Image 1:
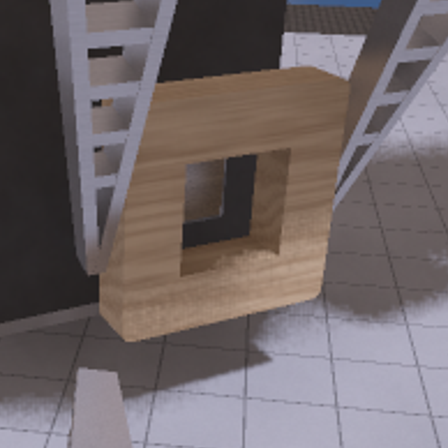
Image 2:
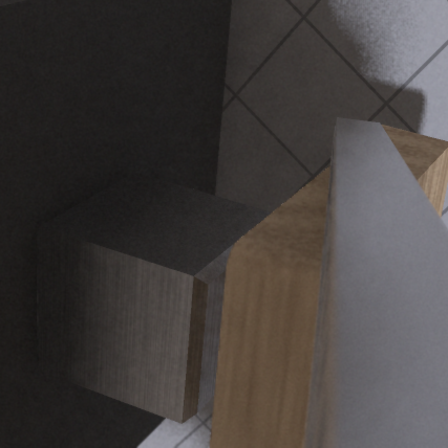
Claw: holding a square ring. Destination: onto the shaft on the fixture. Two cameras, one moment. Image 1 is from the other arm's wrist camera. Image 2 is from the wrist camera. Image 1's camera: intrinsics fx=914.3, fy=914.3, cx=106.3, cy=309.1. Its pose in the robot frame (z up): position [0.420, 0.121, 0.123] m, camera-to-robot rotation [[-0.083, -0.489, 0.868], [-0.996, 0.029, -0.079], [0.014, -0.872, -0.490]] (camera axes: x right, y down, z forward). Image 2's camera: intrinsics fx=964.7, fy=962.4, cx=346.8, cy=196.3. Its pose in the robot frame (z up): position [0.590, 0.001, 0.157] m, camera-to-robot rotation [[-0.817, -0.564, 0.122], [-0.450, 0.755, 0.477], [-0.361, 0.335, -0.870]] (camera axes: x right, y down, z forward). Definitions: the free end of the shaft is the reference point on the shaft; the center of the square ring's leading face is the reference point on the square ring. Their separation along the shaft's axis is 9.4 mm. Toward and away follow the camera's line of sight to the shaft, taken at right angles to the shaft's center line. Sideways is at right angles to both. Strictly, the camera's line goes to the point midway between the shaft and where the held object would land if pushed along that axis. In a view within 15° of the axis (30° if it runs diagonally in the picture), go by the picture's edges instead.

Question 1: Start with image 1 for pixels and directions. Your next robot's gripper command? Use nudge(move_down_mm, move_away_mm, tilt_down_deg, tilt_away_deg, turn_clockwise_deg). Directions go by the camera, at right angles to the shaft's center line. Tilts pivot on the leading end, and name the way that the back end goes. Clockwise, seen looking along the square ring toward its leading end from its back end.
nudge(0.1, 0.1, 0, 0, 0)
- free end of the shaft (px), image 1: [184, 179]
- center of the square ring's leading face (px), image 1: [206, 193]
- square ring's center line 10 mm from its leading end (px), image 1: [231, 210]
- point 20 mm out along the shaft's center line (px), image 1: [232, 212]
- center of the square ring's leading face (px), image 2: [297, 338]
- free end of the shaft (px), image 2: [237, 317]
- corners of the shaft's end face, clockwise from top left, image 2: [208, 284], [275, 227], [262, 343], [197, 413]
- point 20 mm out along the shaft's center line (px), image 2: [368, 360]
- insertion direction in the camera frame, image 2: [-0.92, -0.26, 0.28]
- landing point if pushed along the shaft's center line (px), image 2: [237, 317]
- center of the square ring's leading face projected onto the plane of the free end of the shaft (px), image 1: [184, 178]
